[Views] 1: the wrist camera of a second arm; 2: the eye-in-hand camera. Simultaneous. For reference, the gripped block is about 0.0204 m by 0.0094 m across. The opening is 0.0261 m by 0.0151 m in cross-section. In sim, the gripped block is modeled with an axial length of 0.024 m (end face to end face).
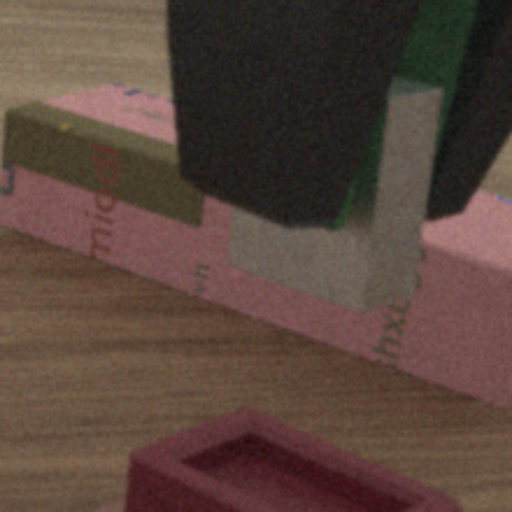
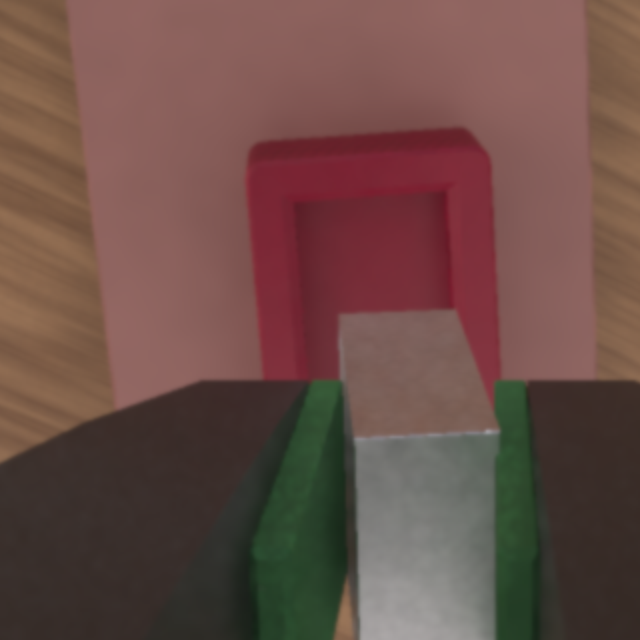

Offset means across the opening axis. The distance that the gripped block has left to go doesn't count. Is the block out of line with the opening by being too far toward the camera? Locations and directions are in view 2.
No

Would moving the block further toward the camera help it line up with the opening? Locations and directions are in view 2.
Yes

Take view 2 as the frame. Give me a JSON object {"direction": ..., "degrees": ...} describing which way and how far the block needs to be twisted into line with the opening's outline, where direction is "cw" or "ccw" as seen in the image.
{"direction": "ccw", "degrees": 2.6}

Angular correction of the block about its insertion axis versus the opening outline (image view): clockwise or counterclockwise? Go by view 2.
counterclockwise

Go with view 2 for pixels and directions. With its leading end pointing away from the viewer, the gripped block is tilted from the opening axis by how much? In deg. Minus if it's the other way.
-2.1

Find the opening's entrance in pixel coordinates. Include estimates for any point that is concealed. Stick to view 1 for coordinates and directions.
(294, 476)

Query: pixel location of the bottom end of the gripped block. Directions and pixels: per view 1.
(318, 281)

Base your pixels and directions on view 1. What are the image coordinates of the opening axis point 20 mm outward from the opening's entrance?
(317, 325)

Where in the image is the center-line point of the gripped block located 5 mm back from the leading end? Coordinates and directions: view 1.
(323, 240)

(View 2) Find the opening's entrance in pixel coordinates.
(380, 326)

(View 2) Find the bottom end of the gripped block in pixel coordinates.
(398, 428)

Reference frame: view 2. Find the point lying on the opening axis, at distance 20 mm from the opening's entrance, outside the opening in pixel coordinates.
(396, 396)

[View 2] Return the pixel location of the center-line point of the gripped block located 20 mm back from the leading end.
(422, 545)

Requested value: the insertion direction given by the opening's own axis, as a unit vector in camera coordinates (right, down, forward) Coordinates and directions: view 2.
[-0.13, -0.25, 0.96]

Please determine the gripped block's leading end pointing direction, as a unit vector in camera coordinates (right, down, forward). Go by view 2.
[-0.13, -0.28, 0.95]

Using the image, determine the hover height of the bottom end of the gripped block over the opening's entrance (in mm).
25 mm

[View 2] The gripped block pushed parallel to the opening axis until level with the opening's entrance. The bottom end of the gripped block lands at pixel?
(378, 335)

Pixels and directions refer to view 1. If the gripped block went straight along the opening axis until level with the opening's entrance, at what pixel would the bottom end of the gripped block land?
(289, 473)

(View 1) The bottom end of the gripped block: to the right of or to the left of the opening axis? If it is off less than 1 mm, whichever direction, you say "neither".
neither
